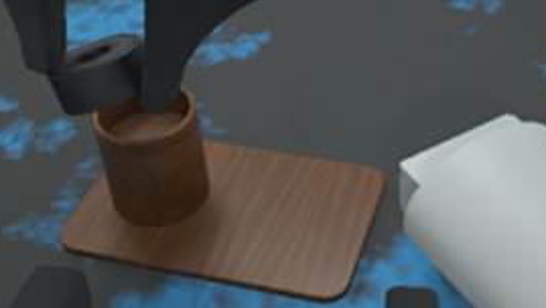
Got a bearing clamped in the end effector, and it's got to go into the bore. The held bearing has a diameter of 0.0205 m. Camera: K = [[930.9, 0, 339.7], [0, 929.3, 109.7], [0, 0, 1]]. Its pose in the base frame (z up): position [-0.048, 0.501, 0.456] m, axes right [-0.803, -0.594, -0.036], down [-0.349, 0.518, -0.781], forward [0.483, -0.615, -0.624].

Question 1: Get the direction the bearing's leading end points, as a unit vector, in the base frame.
[-0.36, 0.03, -0.93]

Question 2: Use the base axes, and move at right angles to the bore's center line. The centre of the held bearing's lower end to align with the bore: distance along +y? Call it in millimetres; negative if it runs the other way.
-9.9

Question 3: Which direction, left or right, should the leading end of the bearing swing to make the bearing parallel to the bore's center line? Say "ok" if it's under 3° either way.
left

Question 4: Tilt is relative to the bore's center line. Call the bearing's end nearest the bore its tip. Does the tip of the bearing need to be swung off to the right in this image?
No.

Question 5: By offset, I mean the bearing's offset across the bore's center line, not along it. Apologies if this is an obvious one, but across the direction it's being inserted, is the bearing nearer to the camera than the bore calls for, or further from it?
nearer

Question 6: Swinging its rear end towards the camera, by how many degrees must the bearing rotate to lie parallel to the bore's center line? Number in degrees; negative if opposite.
18.1

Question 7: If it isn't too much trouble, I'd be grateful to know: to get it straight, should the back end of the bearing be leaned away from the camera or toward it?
Toward

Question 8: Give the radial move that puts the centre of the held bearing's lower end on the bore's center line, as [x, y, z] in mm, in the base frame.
[3.1, -9.9, 0.0]

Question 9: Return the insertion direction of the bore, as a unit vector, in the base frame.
[0.00, 0.00, -1.00]

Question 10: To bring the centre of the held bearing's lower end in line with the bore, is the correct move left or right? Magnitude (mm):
6.2 mm right

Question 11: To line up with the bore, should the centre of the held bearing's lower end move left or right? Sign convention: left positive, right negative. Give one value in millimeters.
-6.2

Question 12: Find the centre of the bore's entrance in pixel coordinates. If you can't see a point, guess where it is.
[143, 109]

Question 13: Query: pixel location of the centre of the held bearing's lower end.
[109, 91]

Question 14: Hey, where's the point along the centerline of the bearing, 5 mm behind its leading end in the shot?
[100, 70]

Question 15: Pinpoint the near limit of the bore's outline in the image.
[150, 137]

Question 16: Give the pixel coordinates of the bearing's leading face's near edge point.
[109, 107]

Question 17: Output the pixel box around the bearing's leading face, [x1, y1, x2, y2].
[63, 68, 155, 115]

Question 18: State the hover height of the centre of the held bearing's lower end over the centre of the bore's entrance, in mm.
12.9

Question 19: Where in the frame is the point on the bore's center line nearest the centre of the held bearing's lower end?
[134, 63]

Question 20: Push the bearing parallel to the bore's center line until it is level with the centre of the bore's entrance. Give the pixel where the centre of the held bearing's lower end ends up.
[121, 138]

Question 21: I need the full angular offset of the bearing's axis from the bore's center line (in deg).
21.0
